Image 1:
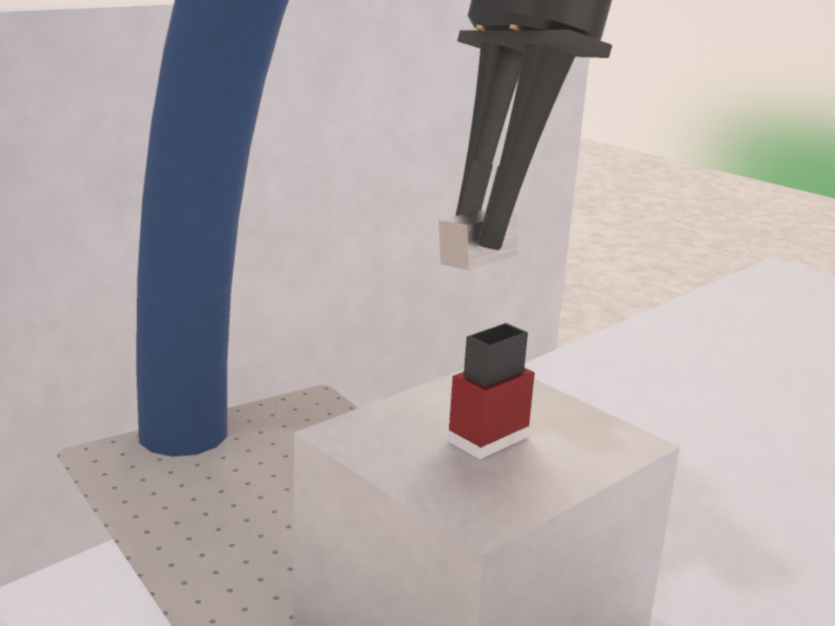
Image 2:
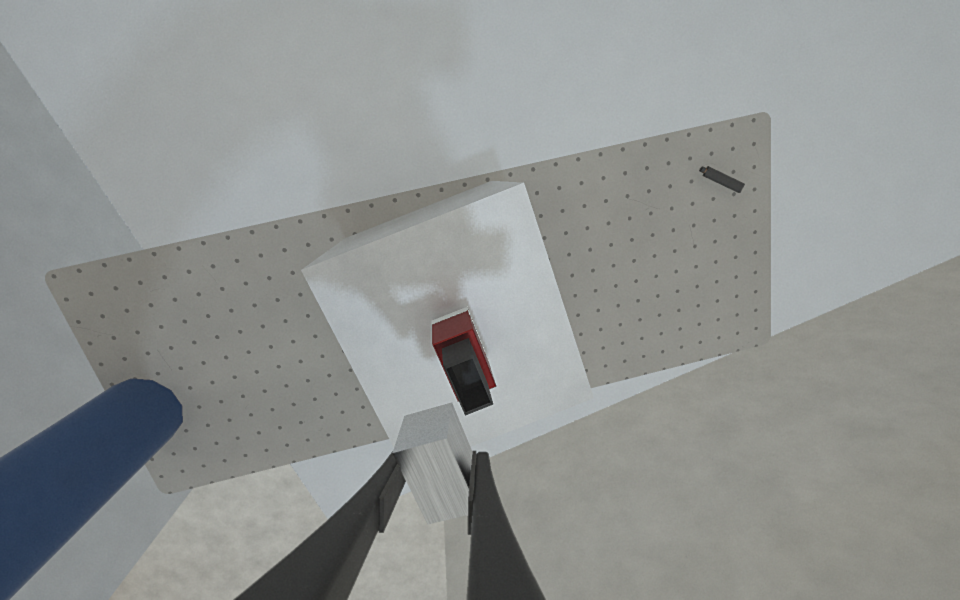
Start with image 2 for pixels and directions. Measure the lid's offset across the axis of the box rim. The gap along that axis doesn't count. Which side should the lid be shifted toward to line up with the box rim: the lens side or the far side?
the lens side
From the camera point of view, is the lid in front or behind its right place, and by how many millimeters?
Behind, 4.9 mm
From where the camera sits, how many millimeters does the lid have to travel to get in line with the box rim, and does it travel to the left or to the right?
13.6 mm, to the right
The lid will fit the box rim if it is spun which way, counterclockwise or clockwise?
counterclockwise
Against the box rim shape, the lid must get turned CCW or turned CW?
CCW
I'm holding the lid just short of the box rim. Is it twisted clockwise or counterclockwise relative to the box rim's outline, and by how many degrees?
Clockwise, 1.8 degrees.
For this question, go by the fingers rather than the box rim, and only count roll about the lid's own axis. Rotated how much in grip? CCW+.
+18.9°
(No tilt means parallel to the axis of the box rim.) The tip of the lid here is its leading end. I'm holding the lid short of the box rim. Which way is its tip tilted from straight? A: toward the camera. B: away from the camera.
A
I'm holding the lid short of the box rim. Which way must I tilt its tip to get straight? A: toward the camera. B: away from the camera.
B
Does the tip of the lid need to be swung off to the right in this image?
No.
